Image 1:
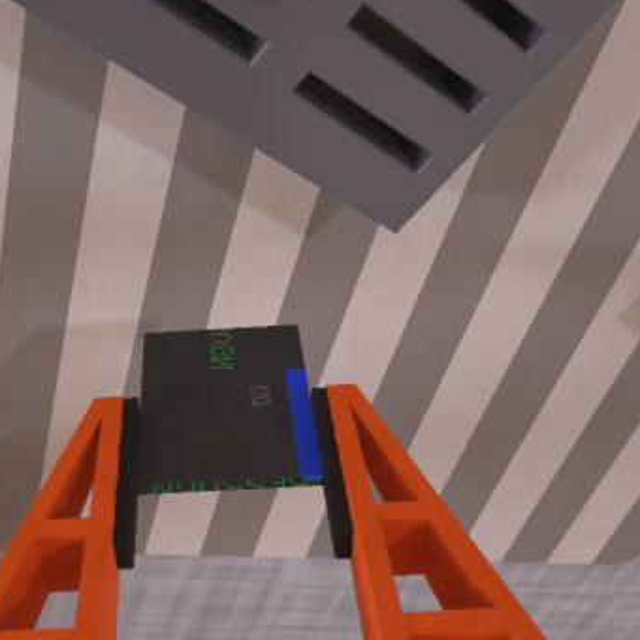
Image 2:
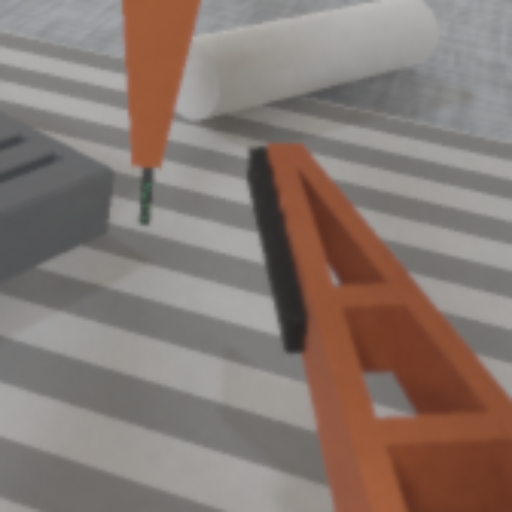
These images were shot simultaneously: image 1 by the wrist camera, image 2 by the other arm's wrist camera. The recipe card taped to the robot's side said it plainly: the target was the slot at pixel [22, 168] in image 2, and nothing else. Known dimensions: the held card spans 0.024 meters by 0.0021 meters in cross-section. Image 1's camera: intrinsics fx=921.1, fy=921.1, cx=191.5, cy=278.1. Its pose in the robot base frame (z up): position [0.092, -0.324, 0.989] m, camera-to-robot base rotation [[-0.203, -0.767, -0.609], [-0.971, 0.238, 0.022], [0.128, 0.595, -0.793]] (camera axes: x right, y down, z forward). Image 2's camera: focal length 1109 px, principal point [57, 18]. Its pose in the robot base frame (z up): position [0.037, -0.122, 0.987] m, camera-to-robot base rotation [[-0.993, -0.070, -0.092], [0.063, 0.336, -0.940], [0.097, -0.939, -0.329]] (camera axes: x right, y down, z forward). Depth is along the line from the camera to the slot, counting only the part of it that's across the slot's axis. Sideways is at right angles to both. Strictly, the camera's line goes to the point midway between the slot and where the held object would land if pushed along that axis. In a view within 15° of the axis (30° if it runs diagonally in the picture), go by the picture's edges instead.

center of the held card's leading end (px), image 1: [221, 333]
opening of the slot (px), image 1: [365, 125]
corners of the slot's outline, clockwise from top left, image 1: [310, 73], [432, 156], [416, 173], [293, 93]
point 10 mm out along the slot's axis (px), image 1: [385, 158]
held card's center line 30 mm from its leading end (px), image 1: [229, 474]
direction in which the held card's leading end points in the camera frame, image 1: [-0.01, -0.56, 0.83]
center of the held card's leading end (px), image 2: [145, 190]
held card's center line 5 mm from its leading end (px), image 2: [147, 170]
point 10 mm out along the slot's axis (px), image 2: [26, 129]
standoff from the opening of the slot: 11 mm
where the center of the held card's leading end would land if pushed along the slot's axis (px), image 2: [138, 238]
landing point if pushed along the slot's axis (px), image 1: [210, 289]

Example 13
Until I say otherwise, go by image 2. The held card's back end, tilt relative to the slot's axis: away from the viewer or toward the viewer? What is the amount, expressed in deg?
toward, 7°

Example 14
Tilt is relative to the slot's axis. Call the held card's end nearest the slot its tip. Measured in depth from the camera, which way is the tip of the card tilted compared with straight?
Away from the camera

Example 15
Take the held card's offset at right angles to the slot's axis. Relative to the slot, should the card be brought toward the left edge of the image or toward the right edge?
It should be brought toward the left edge.

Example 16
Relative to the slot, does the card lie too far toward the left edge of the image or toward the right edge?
It lies too far toward the right edge.

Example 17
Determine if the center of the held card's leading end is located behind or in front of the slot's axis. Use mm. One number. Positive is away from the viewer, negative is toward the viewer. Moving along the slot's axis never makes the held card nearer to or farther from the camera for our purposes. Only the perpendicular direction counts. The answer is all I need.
-25

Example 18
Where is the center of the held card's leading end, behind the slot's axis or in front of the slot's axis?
in front

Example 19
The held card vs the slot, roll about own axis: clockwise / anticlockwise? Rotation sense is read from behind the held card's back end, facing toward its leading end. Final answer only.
anticlockwise

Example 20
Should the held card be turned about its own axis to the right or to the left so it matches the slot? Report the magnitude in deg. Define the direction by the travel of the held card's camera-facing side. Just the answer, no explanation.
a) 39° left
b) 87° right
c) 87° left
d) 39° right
a

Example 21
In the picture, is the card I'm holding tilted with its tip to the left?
No

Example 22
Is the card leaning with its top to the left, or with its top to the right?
Top to the left
